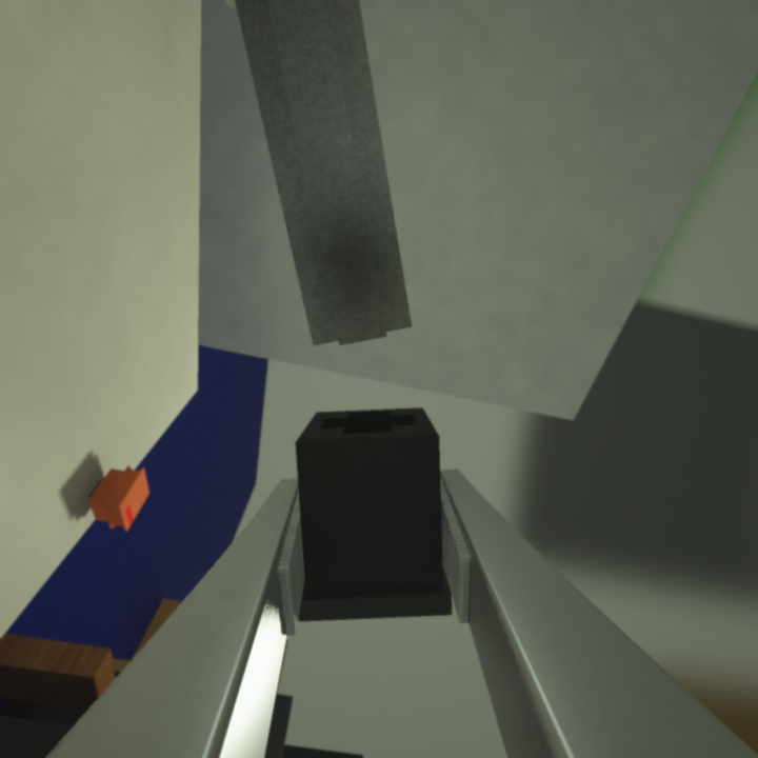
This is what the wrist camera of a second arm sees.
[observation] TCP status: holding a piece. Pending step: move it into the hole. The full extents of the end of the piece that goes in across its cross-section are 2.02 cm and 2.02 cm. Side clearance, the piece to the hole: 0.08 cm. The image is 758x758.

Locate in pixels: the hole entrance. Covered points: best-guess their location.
[368, 421]
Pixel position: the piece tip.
[362, 333]
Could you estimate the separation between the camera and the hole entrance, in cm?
9.9 cm
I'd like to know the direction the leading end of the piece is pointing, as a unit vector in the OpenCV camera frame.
[0.18, 0.95, 0.26]
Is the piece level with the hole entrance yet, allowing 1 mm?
No
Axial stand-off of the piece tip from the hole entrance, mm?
20.4 mm
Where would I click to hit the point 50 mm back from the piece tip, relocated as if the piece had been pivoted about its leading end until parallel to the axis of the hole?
[350, 77]
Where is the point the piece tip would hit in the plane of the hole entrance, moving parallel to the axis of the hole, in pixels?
[366, 427]
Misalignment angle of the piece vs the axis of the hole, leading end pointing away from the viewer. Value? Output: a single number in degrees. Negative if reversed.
8
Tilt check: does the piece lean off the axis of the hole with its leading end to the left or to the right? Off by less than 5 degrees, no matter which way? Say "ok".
Right
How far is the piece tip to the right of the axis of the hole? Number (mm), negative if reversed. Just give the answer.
-0.5
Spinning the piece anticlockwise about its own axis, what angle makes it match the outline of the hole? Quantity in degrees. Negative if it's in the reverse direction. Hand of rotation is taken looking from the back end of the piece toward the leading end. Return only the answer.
-2
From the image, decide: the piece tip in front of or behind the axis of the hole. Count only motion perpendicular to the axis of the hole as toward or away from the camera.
In front
